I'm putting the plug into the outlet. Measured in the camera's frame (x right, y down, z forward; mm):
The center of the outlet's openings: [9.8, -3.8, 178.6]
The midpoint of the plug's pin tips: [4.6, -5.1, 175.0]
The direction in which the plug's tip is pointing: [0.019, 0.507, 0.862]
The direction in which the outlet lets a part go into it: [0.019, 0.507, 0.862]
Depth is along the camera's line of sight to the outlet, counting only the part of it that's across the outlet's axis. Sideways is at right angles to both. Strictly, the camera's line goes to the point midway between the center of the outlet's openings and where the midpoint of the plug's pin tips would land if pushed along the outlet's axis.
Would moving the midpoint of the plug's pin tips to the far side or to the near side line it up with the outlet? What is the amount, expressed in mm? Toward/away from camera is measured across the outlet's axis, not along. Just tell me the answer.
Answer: Far side, 0.9 mm
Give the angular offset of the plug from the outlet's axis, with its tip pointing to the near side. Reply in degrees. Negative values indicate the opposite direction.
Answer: 0
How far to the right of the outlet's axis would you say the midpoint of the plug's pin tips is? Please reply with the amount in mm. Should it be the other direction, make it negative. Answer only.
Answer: -5.1
